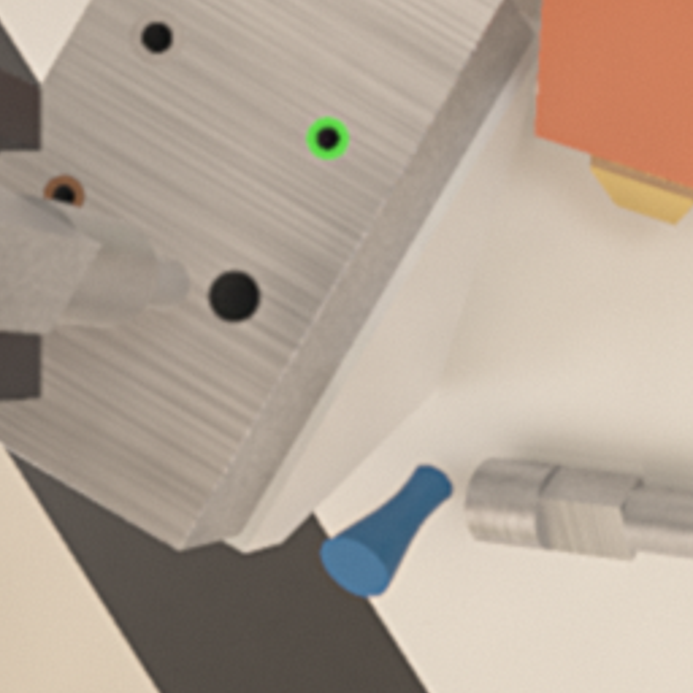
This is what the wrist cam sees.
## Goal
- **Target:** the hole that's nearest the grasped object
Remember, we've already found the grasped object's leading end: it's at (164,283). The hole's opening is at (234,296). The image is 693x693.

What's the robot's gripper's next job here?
It's lined up and straight, so push it straight in.
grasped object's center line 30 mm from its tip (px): (51,262)
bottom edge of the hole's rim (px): (229,321)
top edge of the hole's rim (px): (239,271)
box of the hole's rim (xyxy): [209, 271, 259, 321]
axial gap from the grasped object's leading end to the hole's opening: 24.7 mm
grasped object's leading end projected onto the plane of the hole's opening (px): (234,296)
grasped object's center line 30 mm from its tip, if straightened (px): (51,262)
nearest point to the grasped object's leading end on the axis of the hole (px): (164,283)
